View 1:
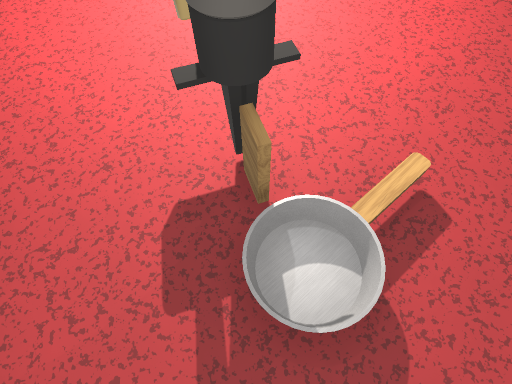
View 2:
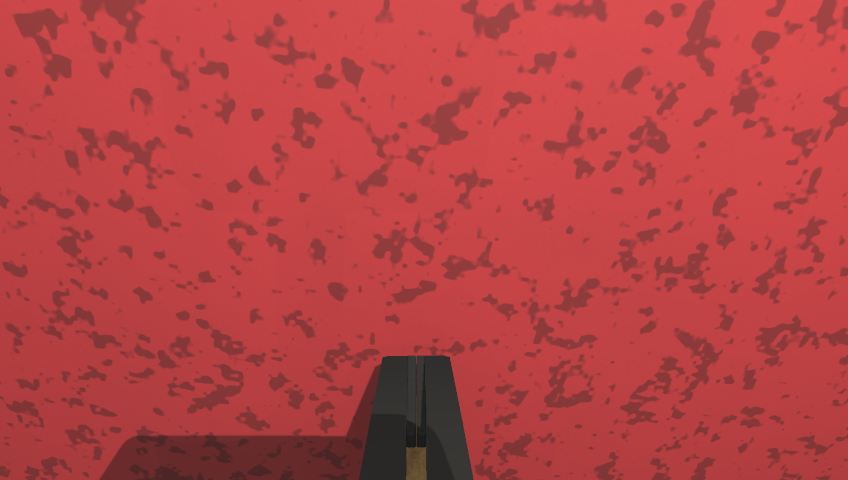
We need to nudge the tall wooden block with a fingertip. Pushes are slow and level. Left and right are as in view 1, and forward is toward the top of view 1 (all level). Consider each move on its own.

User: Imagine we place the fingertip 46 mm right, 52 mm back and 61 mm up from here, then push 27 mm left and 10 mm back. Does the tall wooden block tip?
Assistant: Yes.

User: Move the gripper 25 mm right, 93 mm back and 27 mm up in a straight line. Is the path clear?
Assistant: No
